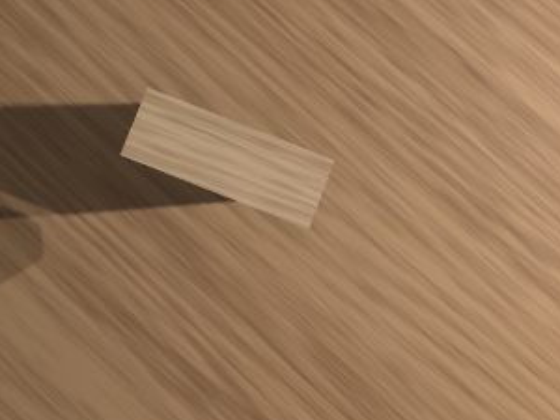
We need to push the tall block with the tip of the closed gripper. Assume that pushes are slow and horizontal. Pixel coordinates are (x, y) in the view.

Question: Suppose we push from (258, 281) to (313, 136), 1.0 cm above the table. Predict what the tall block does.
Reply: It slides, and turns counterclockwise by about 45° (seen from above).

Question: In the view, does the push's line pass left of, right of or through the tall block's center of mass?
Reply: Right of it

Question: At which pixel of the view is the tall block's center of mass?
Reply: (232, 152)

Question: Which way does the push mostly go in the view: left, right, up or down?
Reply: up
